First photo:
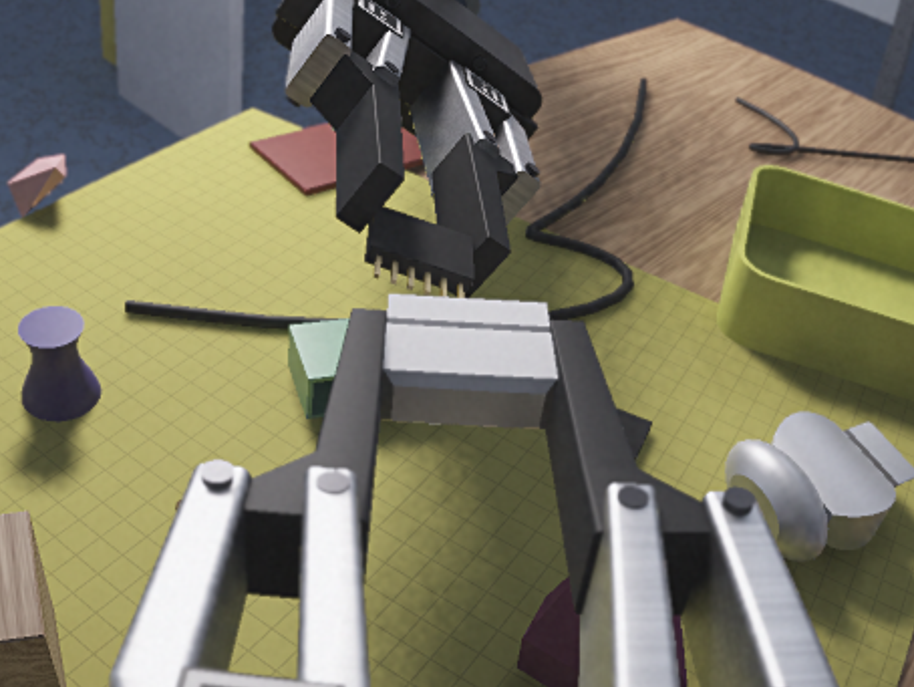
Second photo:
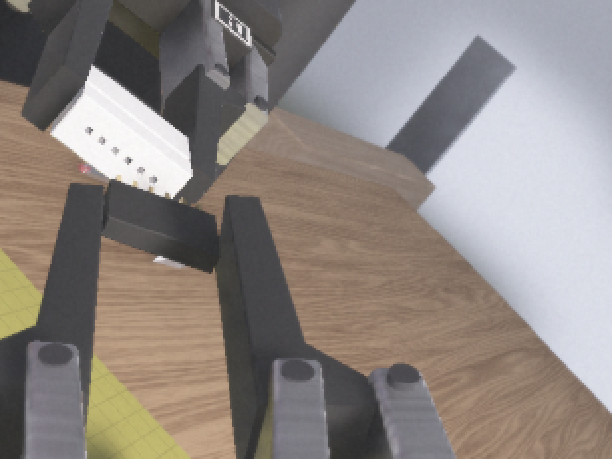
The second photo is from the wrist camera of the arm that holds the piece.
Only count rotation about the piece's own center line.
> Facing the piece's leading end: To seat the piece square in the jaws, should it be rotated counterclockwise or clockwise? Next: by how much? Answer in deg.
Clockwise, 16.3 deg

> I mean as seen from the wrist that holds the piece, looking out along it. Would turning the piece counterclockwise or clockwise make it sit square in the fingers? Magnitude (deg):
Counterclockwise, 16.3 deg

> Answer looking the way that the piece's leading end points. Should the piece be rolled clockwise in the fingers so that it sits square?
No
